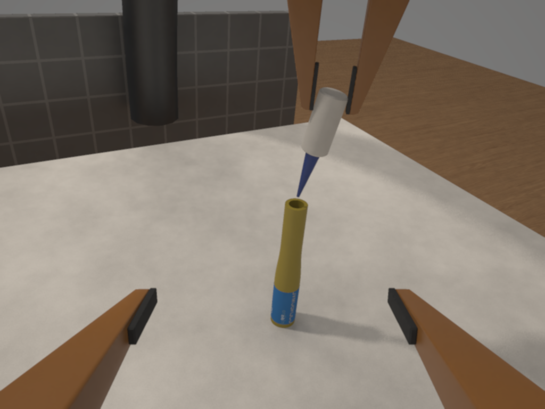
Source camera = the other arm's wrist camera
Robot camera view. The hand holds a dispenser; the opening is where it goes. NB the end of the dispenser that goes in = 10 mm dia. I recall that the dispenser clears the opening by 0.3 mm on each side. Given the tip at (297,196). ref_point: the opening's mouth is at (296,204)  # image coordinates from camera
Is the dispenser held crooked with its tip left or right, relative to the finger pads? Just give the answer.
left
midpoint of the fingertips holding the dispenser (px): (329,111)
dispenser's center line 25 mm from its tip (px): (309,164)
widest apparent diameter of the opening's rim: 16 px
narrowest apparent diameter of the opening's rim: 8 px
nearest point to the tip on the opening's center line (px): (297,195)
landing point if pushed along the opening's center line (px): (296,205)
